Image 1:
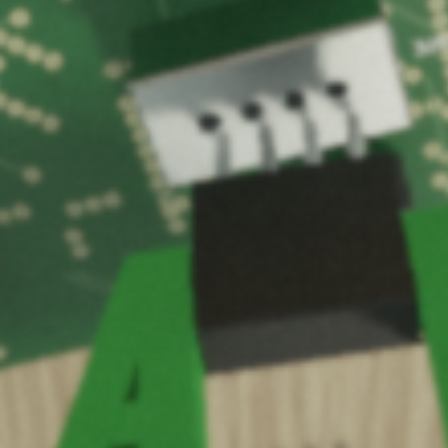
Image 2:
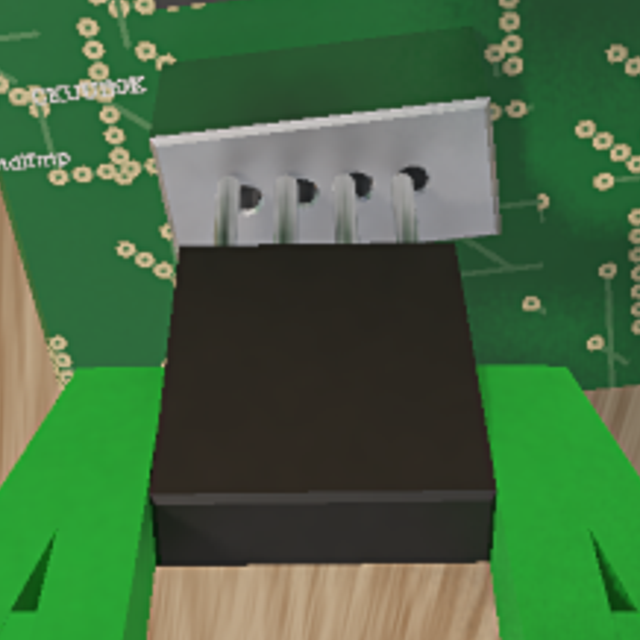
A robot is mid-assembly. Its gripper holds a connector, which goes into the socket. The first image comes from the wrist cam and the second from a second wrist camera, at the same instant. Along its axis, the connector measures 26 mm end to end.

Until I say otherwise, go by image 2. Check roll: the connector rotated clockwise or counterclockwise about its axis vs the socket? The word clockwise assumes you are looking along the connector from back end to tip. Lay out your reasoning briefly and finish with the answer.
Across its tip, its midline runs from (218, 185) to (411, 182)
Matched to the socket, that would run from (220, 195) to (410, 173)
So it's rolled about 7° clockwise
Answer: Clockwise
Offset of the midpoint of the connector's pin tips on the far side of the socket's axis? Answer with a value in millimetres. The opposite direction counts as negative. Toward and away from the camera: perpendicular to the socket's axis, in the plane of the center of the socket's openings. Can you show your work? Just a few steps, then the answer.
Image 2: tip at (314, 184), socket at (329, 190)
Image 1: tip at (287, 128), socket at (273, 107)
Let g be the gap along the axis, d the offset away from image 2's camera, and s the offset to the right in image 2
s ≈ -0.9 mm
In image 2 it looks -0.4 mm out along the axis: 0.59 g + 0.81 d + 0.01 s = -0.4
In image 1 it looks 1.7 mm out along the axis: 0.54 g - 0.84 d + 0.07 s = 1.7
Solving: g = 1.2 mm, d = -1.3 mm
Answer: -1.3
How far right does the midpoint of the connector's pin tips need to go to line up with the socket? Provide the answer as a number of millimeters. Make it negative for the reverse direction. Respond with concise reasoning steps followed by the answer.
Tip at (314, 184), socket at (329, 190)
Gap along the axis ≈ 1.2 mm
Pushed straight in, it lands at (314, 172)
Its miss has a component of 13.9 px left
Scale that way ≈ 16.16 px/mm
Offset = 13.9 / 16.16 = 0.9 mm
Answer: 0.9
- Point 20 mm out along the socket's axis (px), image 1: (287, 261)
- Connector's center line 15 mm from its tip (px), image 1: (299, 242)
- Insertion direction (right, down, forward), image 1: [-0.08, -0.61, 0.79]
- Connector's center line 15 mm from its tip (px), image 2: (319, 358)
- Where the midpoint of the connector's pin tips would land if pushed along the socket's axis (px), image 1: (286, 120)
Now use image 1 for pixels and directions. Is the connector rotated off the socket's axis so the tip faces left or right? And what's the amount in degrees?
0 deg
